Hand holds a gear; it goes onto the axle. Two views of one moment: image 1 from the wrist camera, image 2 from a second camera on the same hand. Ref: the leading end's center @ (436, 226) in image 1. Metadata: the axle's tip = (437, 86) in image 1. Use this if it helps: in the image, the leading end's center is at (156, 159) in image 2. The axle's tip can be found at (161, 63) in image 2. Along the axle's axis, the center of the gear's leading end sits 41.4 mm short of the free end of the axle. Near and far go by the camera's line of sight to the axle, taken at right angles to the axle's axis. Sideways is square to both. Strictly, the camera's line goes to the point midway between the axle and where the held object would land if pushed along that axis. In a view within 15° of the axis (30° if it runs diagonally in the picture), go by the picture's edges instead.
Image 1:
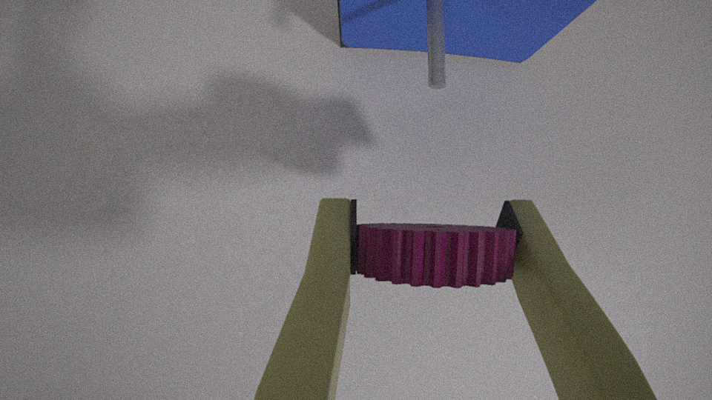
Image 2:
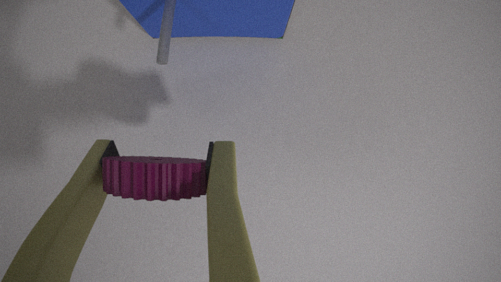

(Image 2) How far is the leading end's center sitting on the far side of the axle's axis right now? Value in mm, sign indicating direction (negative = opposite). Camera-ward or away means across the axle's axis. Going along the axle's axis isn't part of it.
0.2
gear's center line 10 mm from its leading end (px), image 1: (434, 261)
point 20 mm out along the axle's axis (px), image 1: (437, 152)
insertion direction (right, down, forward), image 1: [0.03, -1.00, 0.03]
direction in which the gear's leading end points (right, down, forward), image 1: [0.03, -1.00, 0.03]
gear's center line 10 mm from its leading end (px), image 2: (155, 182)
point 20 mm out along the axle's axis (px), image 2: (157, 108)
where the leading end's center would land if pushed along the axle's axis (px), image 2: (162, 63)
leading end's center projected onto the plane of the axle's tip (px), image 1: (437, 86)
